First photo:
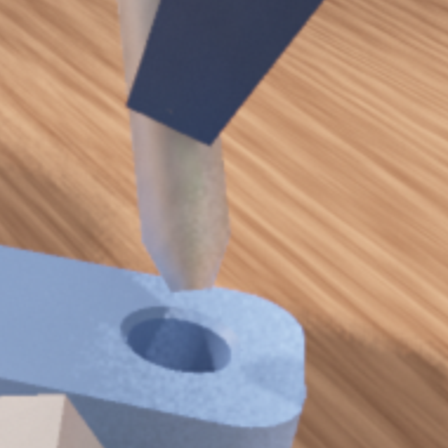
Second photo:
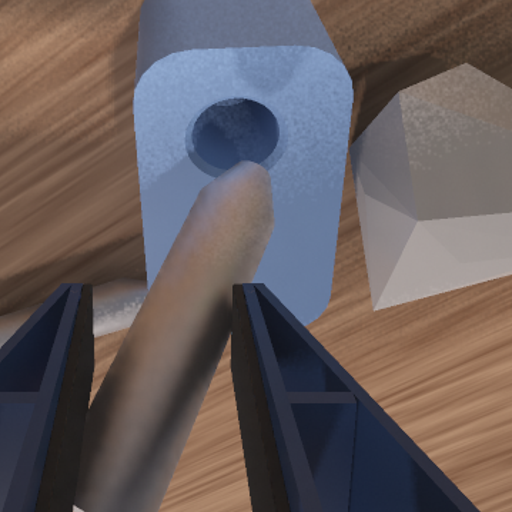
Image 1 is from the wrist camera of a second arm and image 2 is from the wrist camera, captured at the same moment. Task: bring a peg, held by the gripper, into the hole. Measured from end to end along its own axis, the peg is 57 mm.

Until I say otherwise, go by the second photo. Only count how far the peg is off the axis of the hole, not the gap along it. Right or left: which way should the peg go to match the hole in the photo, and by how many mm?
Left, 2.0 mm
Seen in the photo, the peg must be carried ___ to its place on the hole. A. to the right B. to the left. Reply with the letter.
B
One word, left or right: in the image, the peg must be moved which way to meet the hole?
left
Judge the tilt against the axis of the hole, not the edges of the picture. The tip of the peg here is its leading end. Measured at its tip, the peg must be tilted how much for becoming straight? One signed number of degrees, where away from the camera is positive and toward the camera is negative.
+14.1°
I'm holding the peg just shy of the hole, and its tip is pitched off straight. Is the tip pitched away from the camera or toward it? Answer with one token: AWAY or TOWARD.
TOWARD
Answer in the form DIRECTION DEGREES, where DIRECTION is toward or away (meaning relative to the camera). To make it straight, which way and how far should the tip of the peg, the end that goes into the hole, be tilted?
away 14.1
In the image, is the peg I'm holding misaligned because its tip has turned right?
Yes
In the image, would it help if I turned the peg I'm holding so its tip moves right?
No
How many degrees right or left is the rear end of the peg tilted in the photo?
29.8° left.
